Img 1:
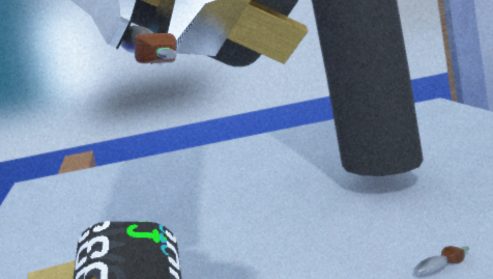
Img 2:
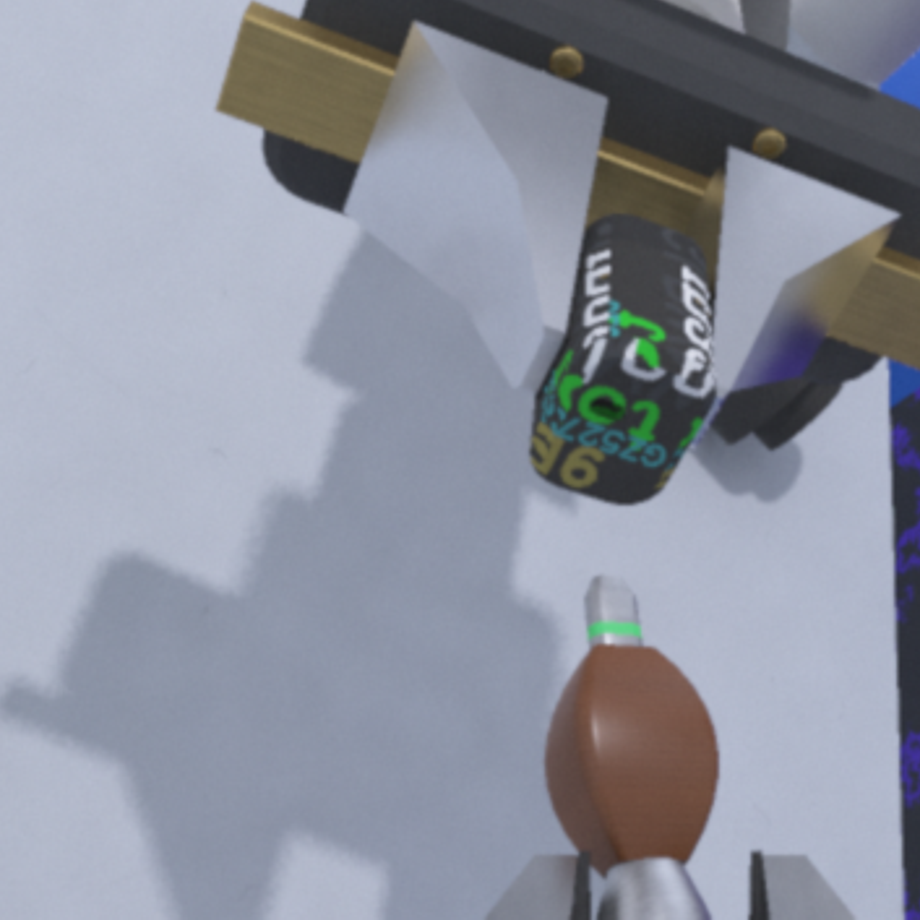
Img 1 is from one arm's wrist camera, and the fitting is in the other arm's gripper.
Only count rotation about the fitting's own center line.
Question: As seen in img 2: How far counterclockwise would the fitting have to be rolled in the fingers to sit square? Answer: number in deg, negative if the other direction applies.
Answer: +24
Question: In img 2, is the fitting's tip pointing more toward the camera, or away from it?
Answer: Away
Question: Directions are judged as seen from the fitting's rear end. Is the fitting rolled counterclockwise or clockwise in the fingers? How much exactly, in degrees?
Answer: 24 degrees clockwise
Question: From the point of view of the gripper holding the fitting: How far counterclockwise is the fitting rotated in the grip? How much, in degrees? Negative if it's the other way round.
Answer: -24
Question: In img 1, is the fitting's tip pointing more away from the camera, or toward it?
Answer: Toward
